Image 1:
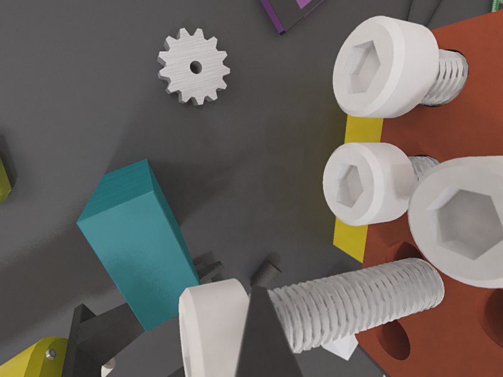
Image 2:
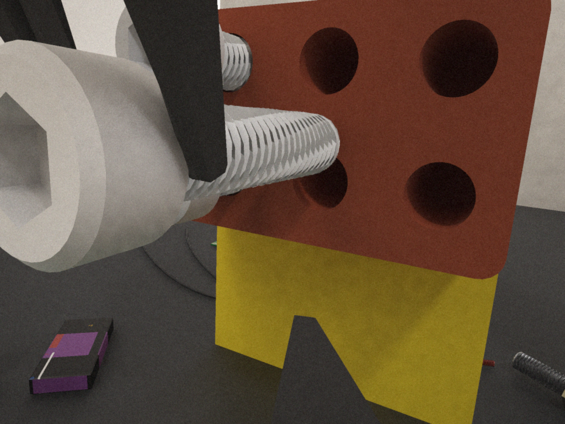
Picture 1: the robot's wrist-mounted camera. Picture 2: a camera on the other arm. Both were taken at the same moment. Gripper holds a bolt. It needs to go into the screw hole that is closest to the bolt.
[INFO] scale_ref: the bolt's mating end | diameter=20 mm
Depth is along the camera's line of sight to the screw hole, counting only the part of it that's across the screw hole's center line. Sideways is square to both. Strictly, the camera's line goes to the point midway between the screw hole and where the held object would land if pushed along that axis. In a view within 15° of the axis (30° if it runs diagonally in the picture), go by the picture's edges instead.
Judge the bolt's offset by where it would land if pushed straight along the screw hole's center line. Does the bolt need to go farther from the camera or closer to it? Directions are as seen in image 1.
Farther from the camera, by 10.2 mm.

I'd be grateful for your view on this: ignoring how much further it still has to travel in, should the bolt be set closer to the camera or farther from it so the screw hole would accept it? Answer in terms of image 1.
farther

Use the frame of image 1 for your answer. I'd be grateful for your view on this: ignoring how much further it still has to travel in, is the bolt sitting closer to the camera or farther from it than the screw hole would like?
closer

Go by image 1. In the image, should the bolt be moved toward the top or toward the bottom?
Top
